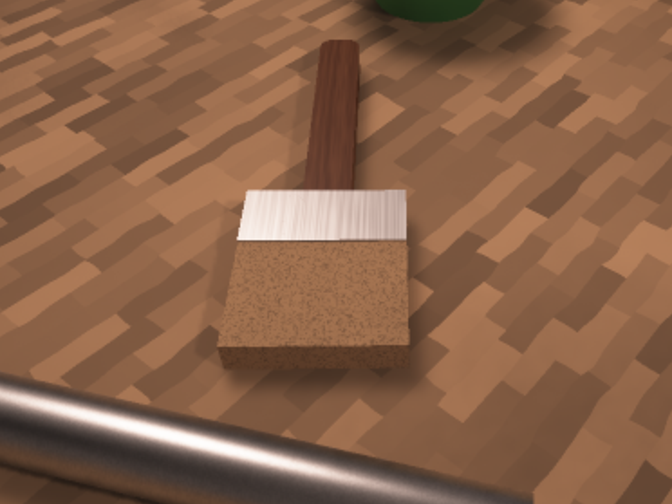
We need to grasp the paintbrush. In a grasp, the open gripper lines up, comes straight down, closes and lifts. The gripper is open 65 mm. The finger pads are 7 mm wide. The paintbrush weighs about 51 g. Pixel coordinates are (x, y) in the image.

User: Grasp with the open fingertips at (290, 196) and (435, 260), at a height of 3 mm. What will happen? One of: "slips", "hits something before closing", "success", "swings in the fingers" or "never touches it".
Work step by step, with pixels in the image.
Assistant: Way in: clear.
The fingers overlap it by 10 mm from their tips.
Width at the pads: 48 mm
Once gripped, the pads press on it about 30° from head-on.
Weight: about 51 g
Center of mass: (327, 209), 7 mm horizontally from the middle of where it's gripped
The pads can hold that.
Answer: success
